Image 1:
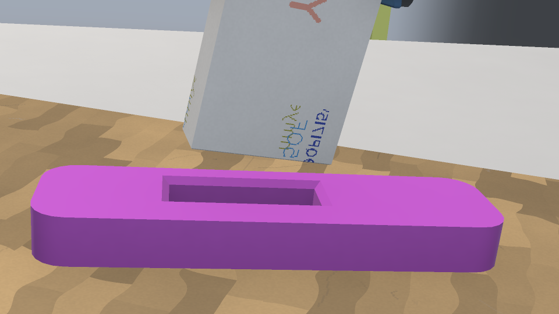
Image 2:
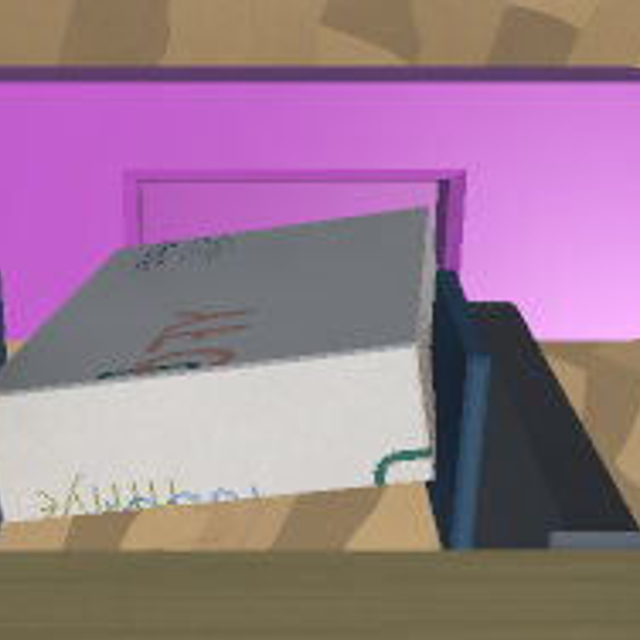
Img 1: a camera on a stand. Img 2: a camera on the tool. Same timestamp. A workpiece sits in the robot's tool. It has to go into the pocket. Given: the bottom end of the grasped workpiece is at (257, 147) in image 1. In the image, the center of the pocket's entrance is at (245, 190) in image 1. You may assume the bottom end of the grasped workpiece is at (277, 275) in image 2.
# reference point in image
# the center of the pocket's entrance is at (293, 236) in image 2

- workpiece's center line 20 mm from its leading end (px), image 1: (274, 82)
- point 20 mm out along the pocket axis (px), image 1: (250, 123)
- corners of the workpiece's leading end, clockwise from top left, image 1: (182, 129), (315, 146), (331, 165), (190, 149)
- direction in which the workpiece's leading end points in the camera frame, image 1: [-0.25, 0.90, 0.36]
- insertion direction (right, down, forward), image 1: [-0.09, 0.94, 0.33]
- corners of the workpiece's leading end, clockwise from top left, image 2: (118, 248), (429, 205), (441, 303), (136, 341)
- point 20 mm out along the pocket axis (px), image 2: (300, 280)
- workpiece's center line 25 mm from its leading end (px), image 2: (252, 327)
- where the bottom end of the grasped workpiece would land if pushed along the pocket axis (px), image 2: (274, 248)
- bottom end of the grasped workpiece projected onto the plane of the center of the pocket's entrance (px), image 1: (253, 188)
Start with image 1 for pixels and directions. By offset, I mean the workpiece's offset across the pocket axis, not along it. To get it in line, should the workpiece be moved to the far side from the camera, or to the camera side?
To the camera side, 2.1 mm.
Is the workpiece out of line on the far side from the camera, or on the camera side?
On the far side from the camera, 2.1 mm.
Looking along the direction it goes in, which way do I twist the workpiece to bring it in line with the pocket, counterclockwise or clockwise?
Twist it 10° clockwise.
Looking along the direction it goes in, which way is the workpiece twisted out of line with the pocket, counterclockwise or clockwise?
It's twisted 10° counterclockwise out of line.
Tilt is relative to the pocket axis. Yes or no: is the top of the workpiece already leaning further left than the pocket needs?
no
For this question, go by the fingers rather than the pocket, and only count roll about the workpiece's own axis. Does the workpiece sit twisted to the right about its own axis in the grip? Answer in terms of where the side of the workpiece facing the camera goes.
yes
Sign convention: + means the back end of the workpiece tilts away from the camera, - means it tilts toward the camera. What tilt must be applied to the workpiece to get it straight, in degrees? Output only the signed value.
+2
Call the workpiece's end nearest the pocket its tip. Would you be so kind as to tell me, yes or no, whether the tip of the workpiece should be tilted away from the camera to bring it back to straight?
No
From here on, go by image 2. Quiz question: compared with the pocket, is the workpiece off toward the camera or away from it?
Away from it
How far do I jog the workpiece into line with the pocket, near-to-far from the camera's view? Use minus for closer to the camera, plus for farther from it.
-1.4 mm
